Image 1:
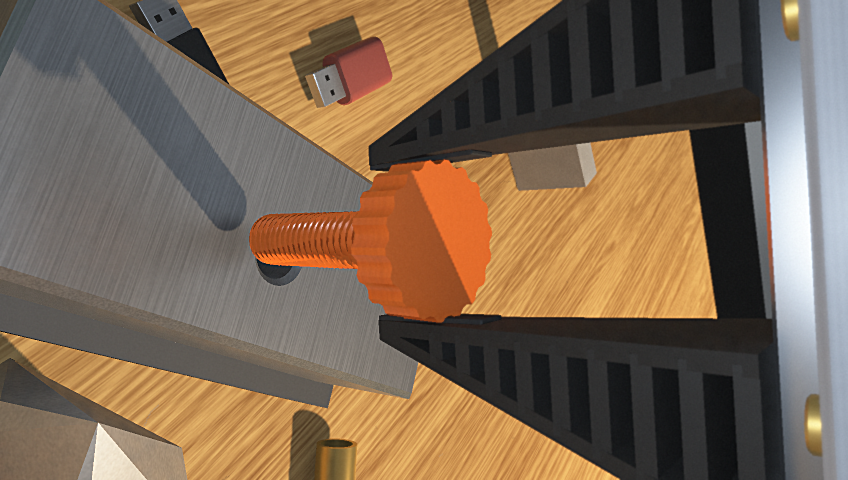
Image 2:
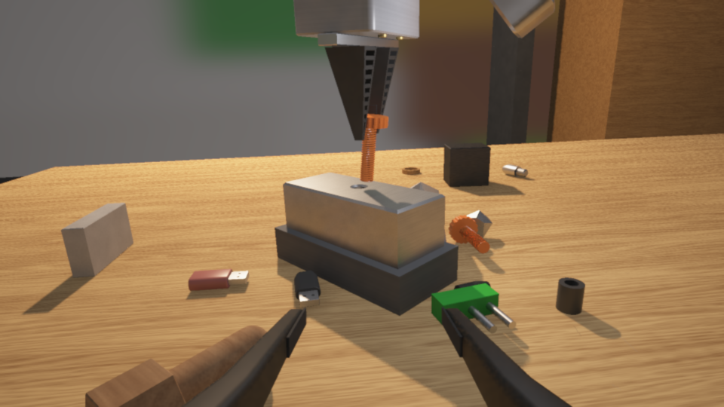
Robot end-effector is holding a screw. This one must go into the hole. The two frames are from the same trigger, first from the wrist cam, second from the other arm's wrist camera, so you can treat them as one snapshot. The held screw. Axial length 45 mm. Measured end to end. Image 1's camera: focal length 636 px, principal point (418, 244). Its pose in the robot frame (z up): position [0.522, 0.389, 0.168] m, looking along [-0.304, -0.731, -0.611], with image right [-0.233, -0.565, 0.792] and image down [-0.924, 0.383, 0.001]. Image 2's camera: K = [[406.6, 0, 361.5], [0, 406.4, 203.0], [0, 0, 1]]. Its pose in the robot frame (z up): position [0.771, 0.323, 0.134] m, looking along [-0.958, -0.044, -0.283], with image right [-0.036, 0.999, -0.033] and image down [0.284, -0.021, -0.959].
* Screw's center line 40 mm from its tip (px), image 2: (370, 123)
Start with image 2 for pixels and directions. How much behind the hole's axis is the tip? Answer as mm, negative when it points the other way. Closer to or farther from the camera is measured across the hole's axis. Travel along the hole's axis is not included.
-6
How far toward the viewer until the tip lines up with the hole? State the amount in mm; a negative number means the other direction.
-6
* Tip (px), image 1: (269, 239)
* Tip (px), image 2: (366, 180)
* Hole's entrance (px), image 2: (359, 186)
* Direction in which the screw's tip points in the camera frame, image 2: [-0.06, 0.95, 0.31]
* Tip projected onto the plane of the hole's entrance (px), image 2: (366, 188)
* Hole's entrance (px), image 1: (280, 254)
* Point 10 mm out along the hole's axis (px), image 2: (358, 173)
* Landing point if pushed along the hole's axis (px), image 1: (251, 239)
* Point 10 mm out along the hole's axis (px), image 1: (313, 254)
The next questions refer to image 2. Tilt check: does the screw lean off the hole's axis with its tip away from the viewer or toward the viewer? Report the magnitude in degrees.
Away, 2°
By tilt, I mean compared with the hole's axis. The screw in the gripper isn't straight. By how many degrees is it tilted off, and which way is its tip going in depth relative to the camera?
2°, tip away from the camera
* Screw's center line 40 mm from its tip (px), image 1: (419, 240)
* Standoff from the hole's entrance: 6 mm
